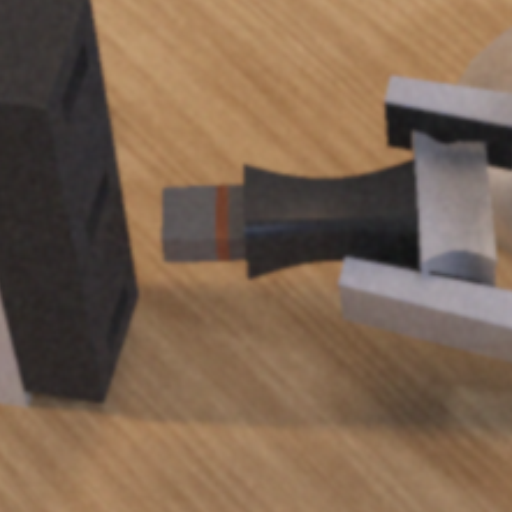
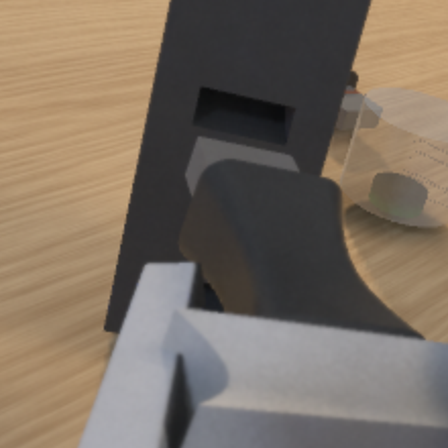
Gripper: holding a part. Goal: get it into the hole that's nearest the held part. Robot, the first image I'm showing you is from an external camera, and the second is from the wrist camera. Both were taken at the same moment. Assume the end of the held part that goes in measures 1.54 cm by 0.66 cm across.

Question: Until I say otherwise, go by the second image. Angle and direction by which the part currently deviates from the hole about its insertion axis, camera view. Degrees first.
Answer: 5° clockwise

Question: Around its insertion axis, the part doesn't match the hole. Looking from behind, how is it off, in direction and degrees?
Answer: Clockwise by 5°

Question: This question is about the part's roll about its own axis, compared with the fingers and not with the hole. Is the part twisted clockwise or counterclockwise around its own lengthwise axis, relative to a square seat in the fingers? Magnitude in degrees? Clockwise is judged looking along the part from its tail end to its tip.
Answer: Clockwise, 23 deg

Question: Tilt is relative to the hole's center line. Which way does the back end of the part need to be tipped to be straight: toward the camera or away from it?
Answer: The back end needs to be tipped toward the camera.

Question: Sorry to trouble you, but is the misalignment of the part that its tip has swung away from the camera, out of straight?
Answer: No

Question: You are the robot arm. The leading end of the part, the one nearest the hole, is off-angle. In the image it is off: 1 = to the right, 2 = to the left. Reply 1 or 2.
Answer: 2

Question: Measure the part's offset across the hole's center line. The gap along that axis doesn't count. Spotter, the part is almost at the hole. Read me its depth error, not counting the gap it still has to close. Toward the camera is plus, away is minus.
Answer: -2.2 mm

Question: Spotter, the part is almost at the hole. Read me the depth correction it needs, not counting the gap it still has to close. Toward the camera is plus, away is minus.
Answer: +2.2 mm
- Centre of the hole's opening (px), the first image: (97, 208)
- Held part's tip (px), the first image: (163, 224)
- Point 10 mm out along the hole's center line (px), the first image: (145, 215)
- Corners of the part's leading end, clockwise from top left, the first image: (162, 188), (165, 210), (163, 261), (161, 239)
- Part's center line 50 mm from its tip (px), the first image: (408, 217)
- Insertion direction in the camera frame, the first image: [-0.98, -0.16, 0.12]
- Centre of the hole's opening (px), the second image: (243, 116)
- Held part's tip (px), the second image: (238, 163)
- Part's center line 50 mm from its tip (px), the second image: (324, 372)
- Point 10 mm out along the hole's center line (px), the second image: (242, 141)
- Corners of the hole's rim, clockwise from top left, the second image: (200, 86), (295, 107), (285, 146), (191, 125)
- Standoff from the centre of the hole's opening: 13.6 mm
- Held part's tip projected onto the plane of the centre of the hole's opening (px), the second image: (240, 128)
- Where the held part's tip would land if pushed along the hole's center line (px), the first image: (99, 215)

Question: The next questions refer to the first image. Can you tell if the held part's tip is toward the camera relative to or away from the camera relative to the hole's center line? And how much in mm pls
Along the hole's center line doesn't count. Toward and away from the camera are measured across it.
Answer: Away, 1.7 mm

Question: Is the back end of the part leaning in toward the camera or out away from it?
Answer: away

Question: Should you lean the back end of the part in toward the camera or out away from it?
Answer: toward

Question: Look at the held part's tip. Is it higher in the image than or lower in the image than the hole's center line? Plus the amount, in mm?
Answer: Lower, 1.4 mm

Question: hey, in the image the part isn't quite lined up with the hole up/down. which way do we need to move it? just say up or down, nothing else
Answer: up
